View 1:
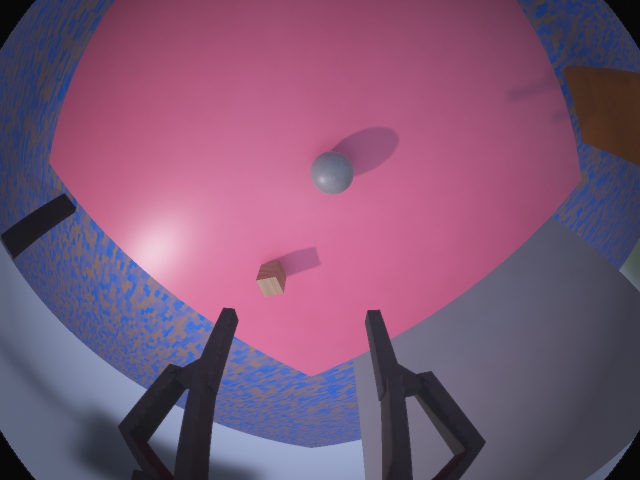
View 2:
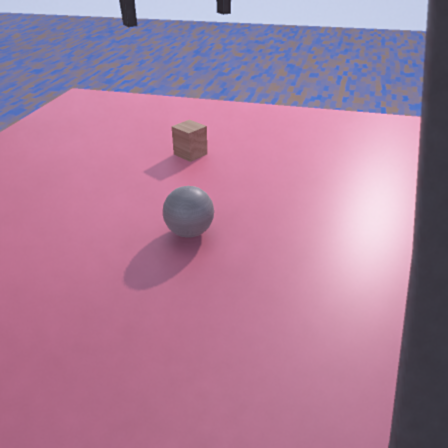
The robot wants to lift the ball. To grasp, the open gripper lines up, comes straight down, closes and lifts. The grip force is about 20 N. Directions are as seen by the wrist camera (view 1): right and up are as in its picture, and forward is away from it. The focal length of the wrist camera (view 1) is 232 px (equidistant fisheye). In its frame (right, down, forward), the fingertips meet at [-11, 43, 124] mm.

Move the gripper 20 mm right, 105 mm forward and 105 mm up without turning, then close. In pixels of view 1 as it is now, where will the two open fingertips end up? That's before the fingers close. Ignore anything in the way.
[292, 178] and [365, 179]

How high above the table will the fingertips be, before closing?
26 mm

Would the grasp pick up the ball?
Yes

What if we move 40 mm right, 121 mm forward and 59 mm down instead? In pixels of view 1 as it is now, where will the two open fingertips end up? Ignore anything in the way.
[312, 332] and [377, 330]

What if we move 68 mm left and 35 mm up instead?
[145, 252] and [245, 255]
